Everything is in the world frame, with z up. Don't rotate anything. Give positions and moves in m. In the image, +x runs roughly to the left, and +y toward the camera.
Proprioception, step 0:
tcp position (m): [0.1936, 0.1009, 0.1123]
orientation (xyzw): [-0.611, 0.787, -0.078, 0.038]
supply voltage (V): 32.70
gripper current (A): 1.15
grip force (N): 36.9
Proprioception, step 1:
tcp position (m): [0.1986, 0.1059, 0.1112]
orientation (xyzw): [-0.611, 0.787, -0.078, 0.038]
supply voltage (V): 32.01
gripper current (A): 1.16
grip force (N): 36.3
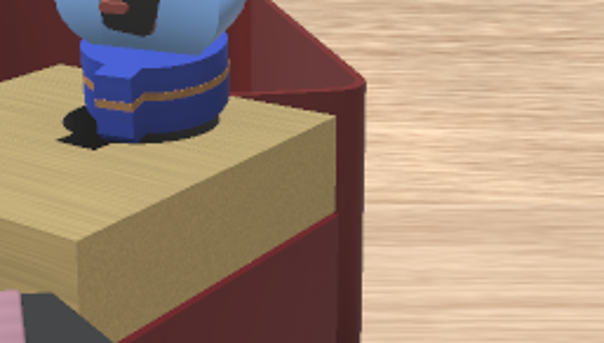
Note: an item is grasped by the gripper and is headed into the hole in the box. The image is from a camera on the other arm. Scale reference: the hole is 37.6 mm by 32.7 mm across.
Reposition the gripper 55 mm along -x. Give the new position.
[0.1436, 0.1059, 0.1112]

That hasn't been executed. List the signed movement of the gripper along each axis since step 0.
[0.0050, 0.0050, -0.0011]
